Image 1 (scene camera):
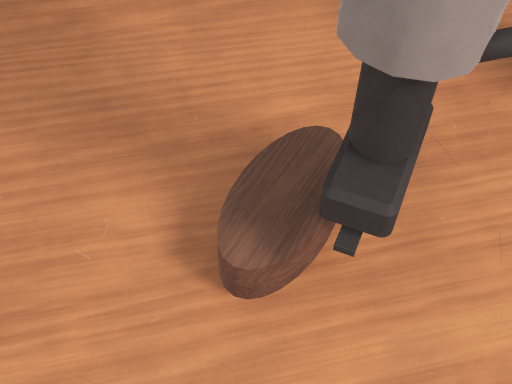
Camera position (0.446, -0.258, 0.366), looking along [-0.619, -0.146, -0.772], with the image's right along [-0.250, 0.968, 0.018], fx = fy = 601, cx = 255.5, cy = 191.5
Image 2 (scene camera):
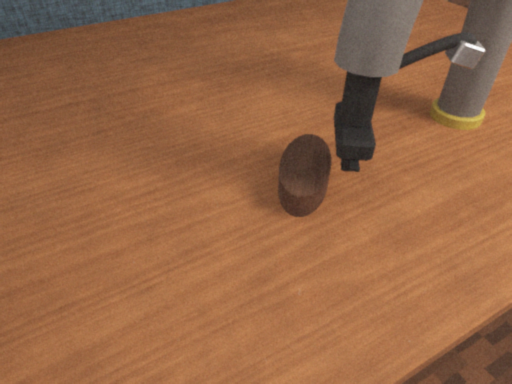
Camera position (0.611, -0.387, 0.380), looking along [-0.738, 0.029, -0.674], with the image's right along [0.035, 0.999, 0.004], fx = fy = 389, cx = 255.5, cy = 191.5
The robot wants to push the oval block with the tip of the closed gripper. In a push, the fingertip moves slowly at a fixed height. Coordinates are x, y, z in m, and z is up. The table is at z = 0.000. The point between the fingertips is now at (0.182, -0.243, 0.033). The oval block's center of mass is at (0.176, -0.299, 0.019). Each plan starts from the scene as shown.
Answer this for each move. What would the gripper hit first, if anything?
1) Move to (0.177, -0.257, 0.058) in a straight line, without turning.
Nothing
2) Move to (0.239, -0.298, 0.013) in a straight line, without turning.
The oval block
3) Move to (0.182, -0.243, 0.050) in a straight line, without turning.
Nothing
